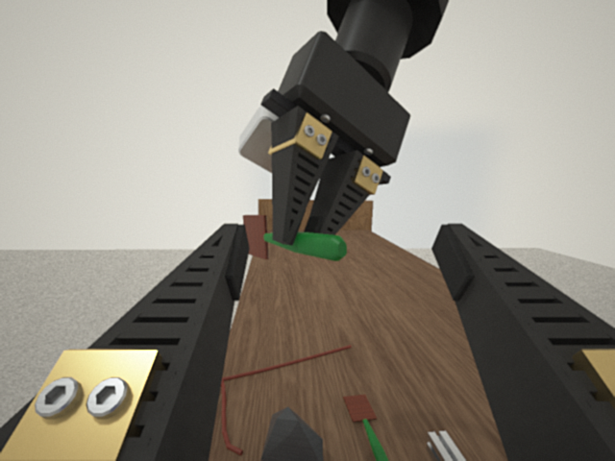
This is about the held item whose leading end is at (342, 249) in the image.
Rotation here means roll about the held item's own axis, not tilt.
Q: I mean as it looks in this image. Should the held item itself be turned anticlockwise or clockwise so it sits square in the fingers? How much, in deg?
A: Clockwise, 27°
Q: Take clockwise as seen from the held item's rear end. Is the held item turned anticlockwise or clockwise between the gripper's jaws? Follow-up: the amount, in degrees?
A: Clockwise, 27°
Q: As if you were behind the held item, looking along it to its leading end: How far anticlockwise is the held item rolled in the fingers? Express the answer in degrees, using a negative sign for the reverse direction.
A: -27
